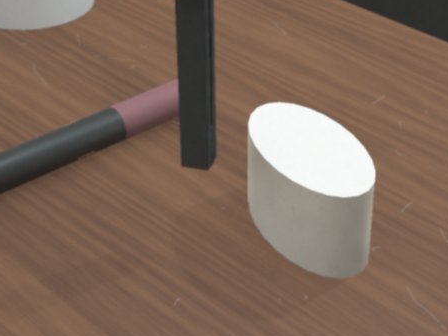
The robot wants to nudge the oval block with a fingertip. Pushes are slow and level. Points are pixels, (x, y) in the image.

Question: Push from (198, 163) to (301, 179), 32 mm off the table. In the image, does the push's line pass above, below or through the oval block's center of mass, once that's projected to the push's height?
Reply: Below it

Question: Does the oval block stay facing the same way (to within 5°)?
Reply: No
